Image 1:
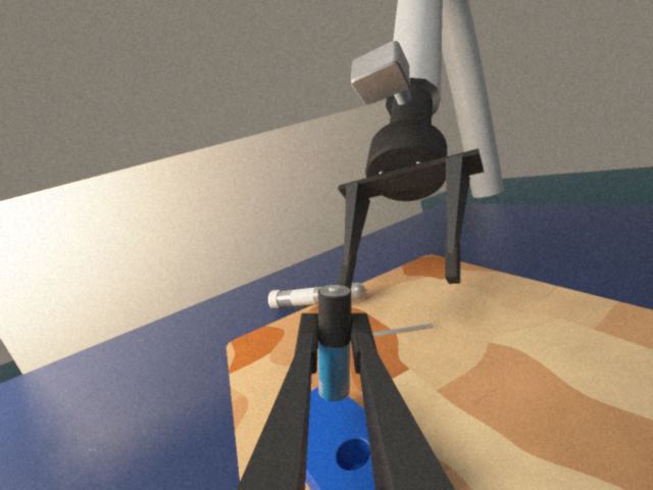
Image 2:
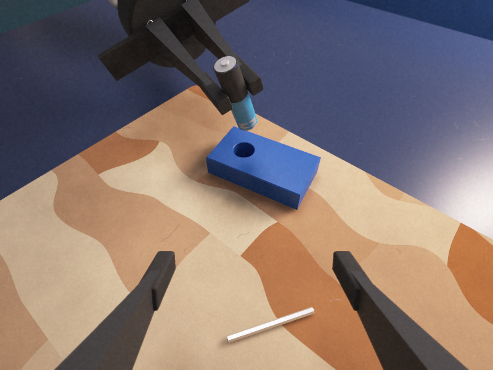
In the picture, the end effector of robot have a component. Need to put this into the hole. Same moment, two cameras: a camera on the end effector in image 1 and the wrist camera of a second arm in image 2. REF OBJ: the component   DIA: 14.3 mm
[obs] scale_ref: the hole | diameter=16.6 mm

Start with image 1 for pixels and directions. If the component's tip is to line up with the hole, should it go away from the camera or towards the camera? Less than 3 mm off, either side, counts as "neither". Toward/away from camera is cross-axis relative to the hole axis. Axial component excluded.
Towards
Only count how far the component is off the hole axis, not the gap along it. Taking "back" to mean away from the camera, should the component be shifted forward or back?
forward
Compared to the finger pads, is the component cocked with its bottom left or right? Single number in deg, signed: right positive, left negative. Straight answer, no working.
0.0
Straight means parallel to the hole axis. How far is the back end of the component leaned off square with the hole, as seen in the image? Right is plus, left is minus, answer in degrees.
16.5°
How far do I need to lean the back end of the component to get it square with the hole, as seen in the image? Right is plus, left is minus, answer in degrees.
-16.5°
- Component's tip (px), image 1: [334, 391]
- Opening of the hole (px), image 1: [353, 453]
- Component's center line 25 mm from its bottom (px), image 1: [334, 342]
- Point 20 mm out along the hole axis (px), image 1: [341, 418]
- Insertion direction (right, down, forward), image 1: [0.29, 0.93, 0.24]
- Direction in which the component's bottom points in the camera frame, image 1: [0.00, 0.97, 0.25]
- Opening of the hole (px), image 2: [243, 149]
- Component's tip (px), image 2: [247, 123]
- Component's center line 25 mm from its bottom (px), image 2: [237, 96]
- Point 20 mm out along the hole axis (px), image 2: [243, 129]
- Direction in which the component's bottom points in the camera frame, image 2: [0.25, 0.50, 0.83]
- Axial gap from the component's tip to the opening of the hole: 30.3 mm
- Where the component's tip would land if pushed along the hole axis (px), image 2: [247, 154]
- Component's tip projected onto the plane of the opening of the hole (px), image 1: [351, 442]
